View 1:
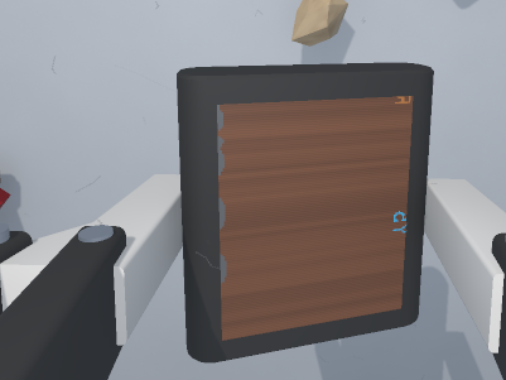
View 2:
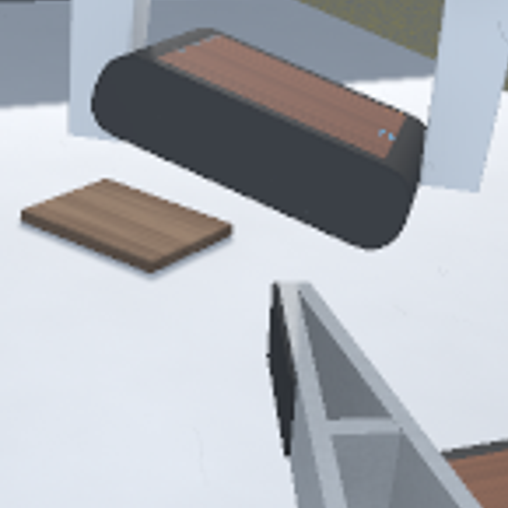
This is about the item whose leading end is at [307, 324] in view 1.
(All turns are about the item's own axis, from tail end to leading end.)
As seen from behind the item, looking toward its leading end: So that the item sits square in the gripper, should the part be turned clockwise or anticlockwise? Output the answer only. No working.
clockwise
